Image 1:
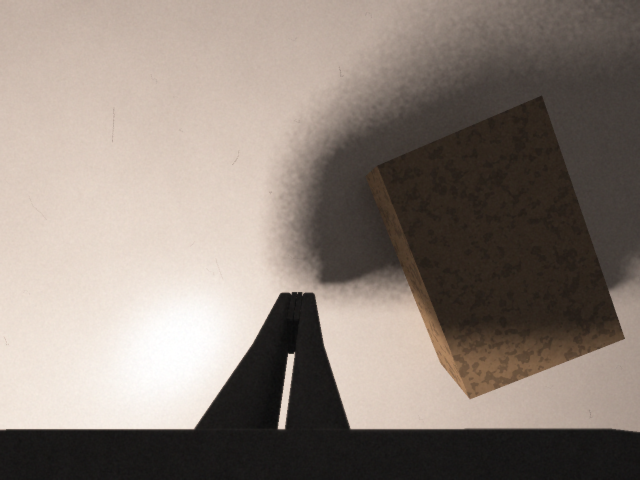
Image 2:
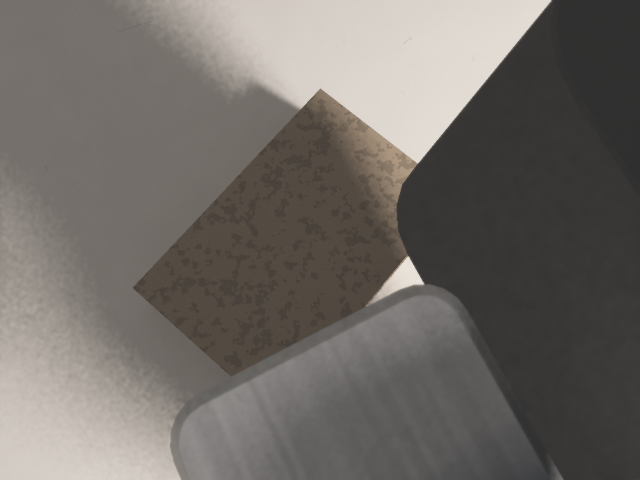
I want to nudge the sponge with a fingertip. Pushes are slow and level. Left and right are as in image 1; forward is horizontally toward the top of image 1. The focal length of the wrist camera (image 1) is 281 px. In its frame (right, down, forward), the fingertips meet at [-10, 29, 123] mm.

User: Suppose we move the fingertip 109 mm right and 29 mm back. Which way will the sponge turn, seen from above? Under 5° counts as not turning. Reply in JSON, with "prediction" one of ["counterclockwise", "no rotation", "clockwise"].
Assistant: {"prediction": "counterclockwise"}
